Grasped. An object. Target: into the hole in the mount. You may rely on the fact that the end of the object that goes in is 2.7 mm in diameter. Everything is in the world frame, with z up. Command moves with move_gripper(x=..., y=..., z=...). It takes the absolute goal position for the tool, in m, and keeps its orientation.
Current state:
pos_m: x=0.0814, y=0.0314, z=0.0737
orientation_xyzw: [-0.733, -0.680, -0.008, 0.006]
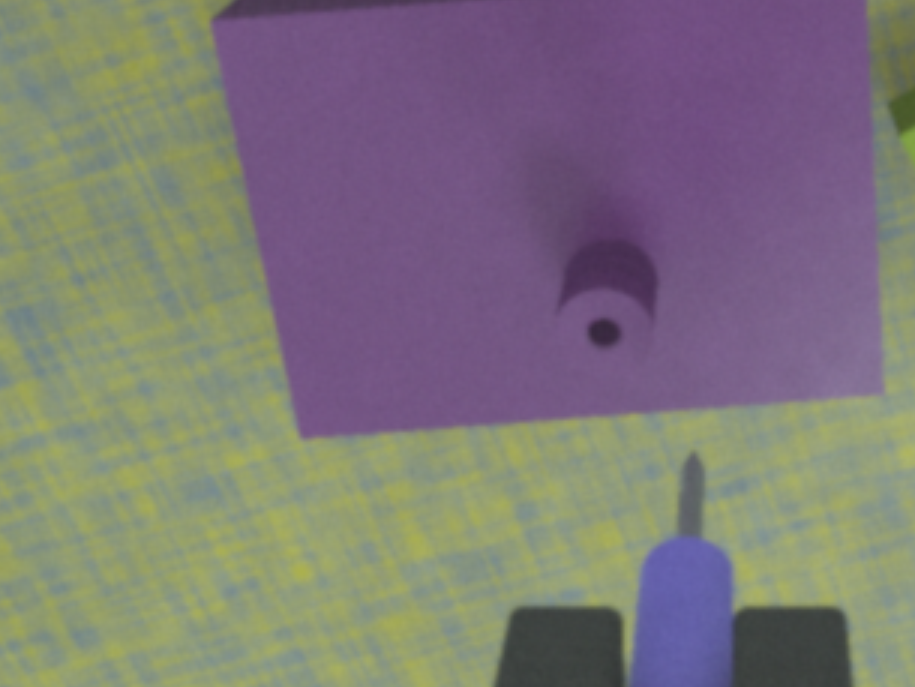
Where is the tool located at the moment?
x=0.0814, y=0.0314, z=0.0737
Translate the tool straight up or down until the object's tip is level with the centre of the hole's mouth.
move_gripper(x=0.0814, y=0.0314, z=0.0670)
